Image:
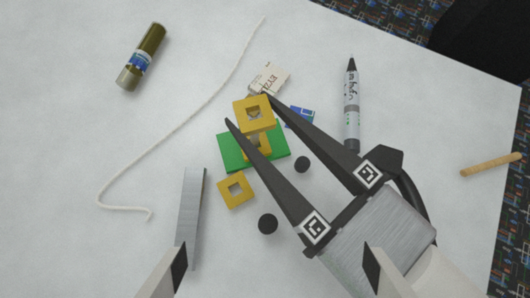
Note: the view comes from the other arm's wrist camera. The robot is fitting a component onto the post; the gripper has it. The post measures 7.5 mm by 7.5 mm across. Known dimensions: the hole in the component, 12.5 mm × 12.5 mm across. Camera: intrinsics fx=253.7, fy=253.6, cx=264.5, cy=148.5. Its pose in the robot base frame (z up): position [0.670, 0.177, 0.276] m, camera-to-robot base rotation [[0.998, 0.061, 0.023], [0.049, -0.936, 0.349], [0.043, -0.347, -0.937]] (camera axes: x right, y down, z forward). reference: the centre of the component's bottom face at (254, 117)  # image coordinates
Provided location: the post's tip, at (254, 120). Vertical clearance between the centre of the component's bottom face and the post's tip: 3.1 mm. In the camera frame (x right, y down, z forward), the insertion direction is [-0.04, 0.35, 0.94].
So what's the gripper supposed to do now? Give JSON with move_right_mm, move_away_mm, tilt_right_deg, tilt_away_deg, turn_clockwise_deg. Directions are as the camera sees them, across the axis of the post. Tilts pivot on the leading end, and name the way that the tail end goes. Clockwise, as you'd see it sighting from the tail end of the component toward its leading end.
{"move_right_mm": 0.4, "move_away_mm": -1.5, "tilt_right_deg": 0, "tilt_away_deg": 0, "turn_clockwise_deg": 0}
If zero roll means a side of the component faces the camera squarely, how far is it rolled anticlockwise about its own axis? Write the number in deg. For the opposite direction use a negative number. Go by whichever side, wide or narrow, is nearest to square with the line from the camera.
18
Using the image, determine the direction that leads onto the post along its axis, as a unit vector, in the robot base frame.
[0.00, 0.00, -1.00]
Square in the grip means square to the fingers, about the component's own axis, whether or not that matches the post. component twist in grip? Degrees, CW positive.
+24°
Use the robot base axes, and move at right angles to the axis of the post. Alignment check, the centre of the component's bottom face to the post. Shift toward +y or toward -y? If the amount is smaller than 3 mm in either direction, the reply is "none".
none
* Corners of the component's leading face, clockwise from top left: (232, 107), (265, 98), (276, 128), (242, 137)
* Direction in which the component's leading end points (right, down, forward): [-0.05, 0.34, 0.94]
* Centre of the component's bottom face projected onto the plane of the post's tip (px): (254, 119)
